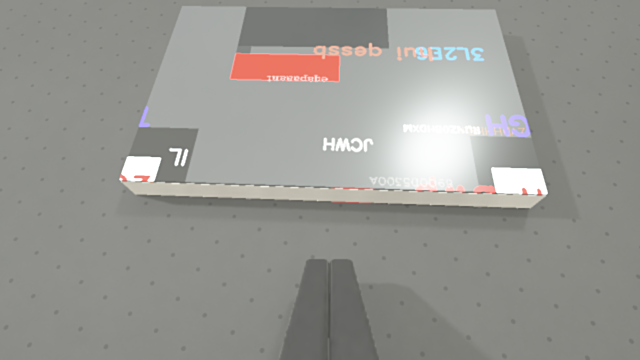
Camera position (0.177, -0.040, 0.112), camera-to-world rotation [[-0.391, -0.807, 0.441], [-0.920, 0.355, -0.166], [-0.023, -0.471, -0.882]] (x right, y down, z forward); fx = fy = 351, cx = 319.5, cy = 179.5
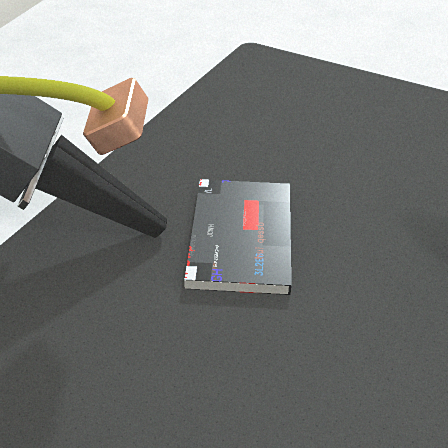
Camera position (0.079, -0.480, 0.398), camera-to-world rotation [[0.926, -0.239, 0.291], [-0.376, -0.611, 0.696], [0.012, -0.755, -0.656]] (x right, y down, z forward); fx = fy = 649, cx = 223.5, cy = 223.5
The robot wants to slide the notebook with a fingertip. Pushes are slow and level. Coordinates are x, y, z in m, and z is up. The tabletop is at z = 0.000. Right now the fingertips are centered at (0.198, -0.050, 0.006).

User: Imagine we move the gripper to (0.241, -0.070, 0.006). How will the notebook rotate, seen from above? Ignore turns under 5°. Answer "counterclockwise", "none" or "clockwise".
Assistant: none
